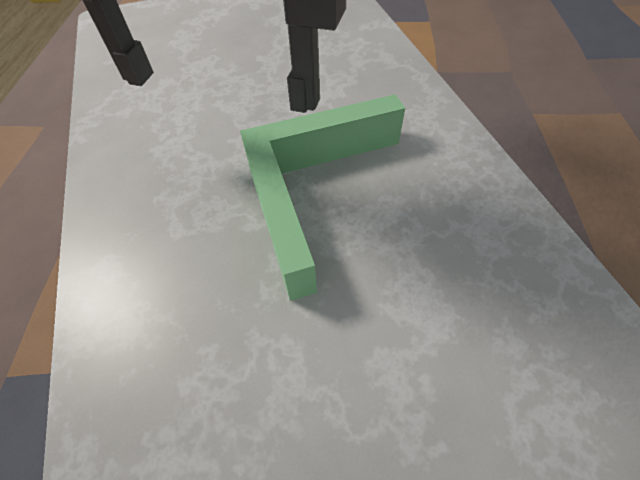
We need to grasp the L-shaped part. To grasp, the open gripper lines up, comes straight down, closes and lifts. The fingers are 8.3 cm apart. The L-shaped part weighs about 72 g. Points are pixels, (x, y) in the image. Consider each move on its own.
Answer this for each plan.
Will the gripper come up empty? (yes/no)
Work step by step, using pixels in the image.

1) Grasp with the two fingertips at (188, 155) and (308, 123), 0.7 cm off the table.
Way in: clear.
Between the pads: nothing. They close 1.0 cm to the side of it.
Answer: yes

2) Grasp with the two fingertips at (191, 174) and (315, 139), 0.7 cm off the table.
Way in: a finger hits the L-shaped part at (319, 118).
Answer: yes

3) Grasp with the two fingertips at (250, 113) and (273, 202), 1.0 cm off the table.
Way in: a finger hits the L-shaped part at (257, 185).
Answer: yes
